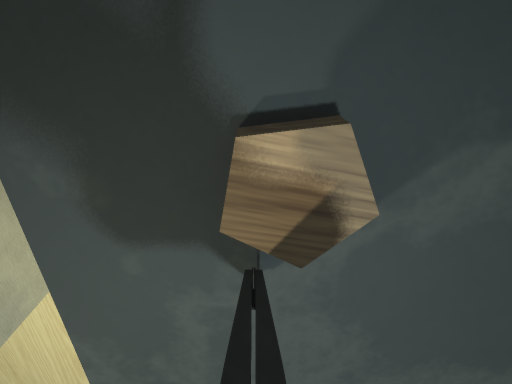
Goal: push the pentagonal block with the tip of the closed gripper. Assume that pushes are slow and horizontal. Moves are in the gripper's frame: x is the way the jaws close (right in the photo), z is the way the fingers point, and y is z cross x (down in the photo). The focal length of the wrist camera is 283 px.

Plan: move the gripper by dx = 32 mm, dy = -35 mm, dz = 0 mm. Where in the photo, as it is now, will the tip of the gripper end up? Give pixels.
[313, 227]

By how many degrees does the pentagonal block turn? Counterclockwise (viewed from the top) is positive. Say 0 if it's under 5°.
28
